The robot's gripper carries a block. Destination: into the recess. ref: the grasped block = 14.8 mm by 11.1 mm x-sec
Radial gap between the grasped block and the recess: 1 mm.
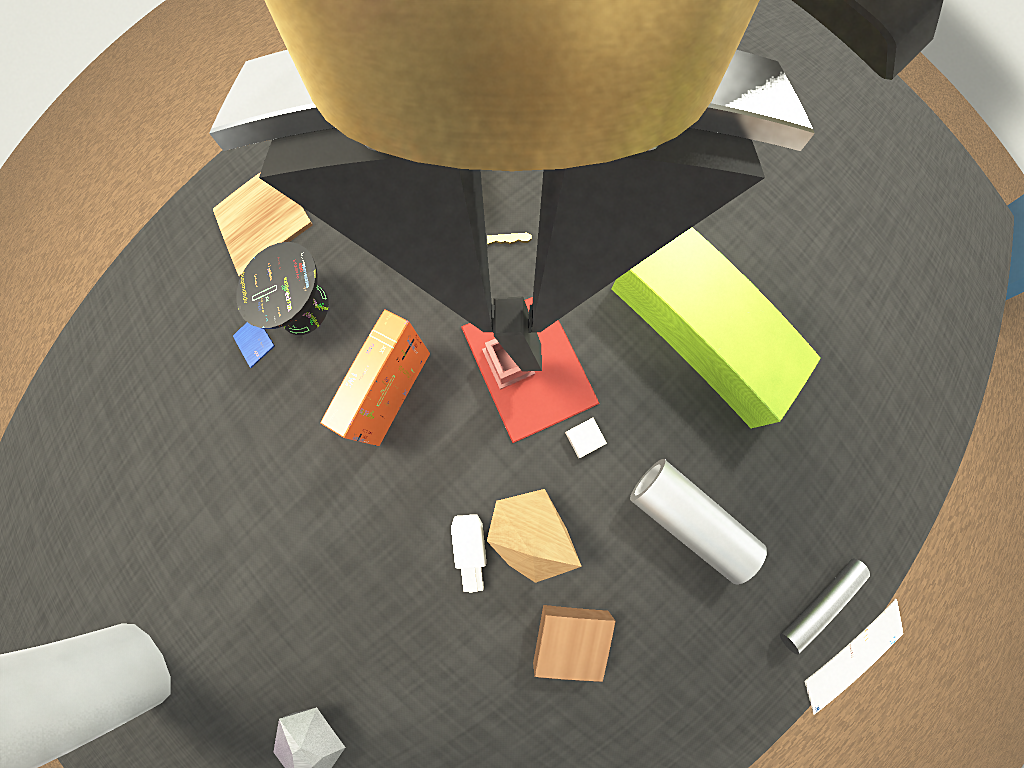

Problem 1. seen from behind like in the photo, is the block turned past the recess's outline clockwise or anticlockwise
clockwise

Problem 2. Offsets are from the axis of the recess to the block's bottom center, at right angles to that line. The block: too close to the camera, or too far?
Too close

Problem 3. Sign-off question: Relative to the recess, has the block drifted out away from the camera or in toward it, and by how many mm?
In toward the camera, 4 mm

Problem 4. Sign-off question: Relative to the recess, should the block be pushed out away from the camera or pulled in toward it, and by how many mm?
Out away from the camera, 4 mm

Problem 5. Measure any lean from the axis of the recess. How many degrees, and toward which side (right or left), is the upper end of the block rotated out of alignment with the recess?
8° to the left

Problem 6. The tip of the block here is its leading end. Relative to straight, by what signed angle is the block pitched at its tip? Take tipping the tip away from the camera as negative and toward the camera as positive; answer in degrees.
-5°

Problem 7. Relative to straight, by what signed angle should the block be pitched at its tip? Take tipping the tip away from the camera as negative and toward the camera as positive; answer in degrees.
+5°

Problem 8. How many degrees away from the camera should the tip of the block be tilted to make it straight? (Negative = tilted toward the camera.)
-5°

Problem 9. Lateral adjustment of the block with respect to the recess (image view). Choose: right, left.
Left
